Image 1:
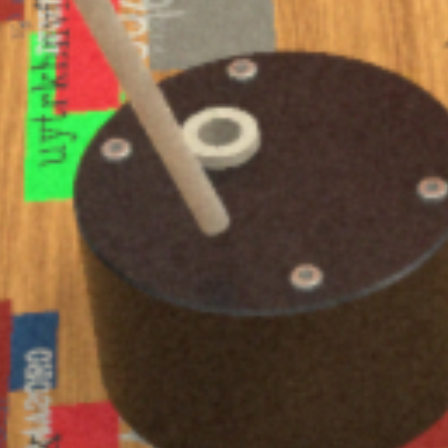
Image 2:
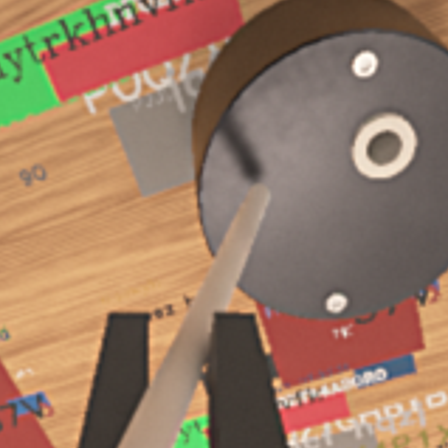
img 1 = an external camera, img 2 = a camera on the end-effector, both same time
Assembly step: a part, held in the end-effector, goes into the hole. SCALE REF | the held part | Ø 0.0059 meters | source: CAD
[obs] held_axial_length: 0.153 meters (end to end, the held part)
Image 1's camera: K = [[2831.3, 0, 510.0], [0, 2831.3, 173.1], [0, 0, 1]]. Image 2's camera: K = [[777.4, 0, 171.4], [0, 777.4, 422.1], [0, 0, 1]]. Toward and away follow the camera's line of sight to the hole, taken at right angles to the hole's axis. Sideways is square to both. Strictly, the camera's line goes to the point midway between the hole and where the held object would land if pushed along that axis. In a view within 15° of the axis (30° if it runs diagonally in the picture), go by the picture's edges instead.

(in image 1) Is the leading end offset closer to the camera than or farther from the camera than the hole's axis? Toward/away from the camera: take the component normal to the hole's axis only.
closer

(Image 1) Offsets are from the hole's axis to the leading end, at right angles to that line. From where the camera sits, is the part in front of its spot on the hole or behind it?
in front

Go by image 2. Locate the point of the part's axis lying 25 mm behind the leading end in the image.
[248, 218]

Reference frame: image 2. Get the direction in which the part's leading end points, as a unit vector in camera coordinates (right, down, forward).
[0.19, -0.47, 0.86]

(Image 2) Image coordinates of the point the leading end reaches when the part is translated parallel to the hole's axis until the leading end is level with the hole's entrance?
[257, 187]

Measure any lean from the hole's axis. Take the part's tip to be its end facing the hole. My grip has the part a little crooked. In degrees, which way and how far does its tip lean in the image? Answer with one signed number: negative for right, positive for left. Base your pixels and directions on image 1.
-15°

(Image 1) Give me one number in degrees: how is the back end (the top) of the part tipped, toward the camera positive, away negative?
+7°

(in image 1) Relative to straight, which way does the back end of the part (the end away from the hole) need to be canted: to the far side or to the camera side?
Far side

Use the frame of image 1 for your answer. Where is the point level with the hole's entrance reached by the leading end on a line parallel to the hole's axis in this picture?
[217, 242]

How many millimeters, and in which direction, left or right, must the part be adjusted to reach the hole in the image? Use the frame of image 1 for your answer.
3 mm, right

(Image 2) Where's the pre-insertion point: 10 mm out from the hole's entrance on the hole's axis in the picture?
[393, 163]

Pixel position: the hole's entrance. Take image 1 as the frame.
[219, 132]

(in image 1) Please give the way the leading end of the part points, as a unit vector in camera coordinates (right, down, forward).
[0.26, 0.61, 0.75]

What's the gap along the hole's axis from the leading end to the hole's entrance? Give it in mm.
5 mm

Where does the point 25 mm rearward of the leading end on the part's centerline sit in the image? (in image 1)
[171, 144]

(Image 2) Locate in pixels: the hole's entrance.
[384, 148]

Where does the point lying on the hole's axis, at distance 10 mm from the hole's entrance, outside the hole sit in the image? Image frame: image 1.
[215, 95]

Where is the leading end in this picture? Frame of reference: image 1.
[215, 222]

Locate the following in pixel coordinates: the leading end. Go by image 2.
[259, 195]
